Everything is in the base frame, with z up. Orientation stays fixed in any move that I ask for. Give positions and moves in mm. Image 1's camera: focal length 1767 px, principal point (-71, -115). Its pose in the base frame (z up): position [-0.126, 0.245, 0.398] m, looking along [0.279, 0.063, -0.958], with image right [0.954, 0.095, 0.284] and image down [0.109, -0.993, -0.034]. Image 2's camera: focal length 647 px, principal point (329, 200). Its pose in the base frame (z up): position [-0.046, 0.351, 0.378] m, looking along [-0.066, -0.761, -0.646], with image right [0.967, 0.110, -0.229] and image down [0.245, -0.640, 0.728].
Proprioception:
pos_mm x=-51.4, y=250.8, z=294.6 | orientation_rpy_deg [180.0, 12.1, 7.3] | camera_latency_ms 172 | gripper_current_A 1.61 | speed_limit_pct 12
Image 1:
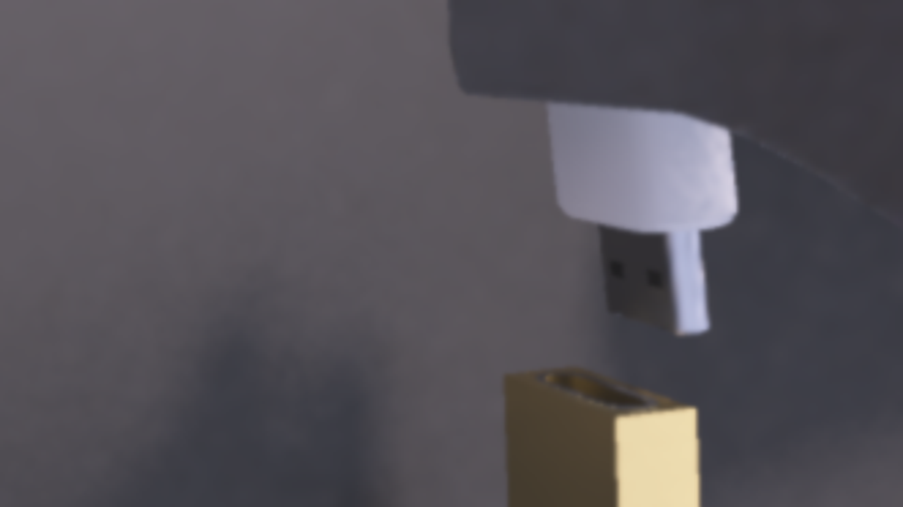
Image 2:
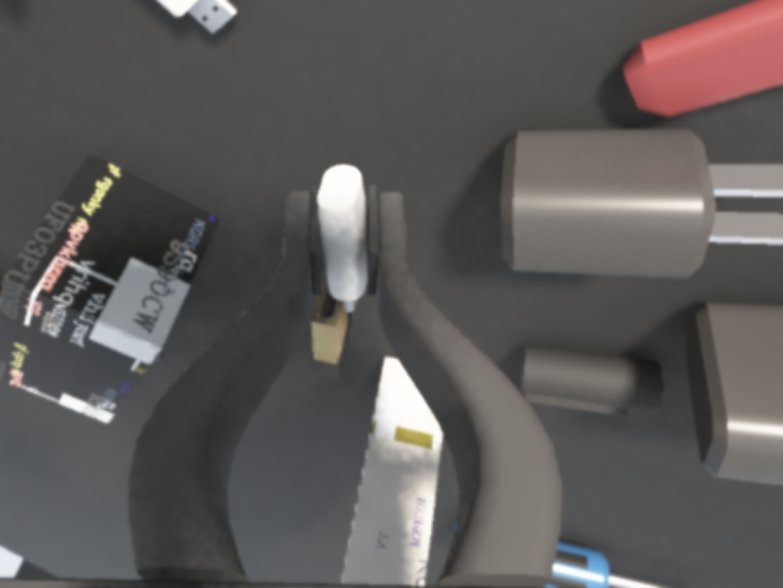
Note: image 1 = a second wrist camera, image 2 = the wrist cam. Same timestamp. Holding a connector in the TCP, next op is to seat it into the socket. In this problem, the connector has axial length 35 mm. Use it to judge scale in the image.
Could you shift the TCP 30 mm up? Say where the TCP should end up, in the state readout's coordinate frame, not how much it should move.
x=-51.4, y=250.8, z=324.6
